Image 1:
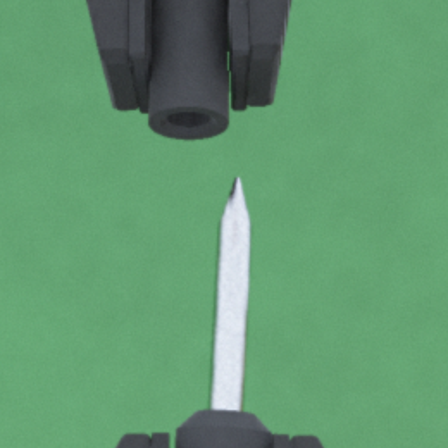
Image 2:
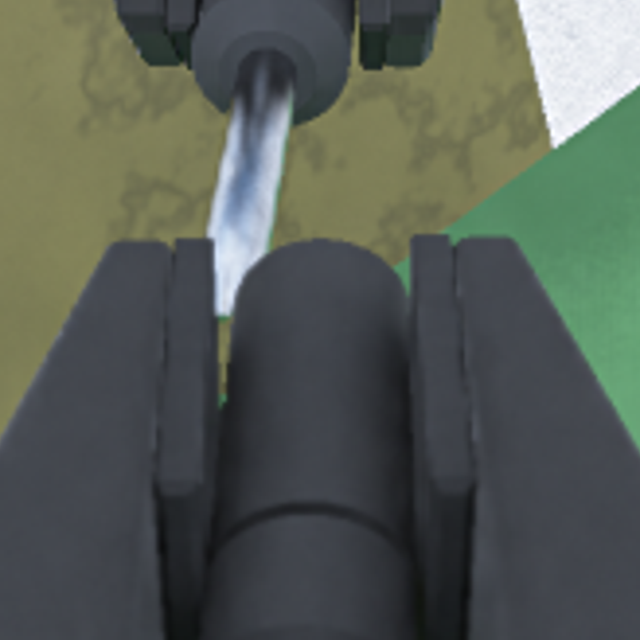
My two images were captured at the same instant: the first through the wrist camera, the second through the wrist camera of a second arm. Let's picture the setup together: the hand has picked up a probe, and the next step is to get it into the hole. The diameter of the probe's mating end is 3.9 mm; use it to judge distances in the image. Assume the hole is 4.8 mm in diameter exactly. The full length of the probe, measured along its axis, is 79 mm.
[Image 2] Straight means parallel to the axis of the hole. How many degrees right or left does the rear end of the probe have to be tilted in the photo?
3° left.
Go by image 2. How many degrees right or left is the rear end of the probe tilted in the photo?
3° right.
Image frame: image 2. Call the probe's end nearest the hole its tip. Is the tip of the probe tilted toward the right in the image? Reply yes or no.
no
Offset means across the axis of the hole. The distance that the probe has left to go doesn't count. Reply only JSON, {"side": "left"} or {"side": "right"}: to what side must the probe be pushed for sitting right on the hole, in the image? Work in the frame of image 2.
{"side": "right"}
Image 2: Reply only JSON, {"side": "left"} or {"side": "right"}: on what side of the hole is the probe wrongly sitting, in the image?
{"side": "left"}
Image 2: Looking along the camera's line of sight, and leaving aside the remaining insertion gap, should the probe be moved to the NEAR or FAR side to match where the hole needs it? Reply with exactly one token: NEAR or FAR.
NEAR
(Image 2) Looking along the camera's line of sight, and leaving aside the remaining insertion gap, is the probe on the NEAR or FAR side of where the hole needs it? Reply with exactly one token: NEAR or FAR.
FAR
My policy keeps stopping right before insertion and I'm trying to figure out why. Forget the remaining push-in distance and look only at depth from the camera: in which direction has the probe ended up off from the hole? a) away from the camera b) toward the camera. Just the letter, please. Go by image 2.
a
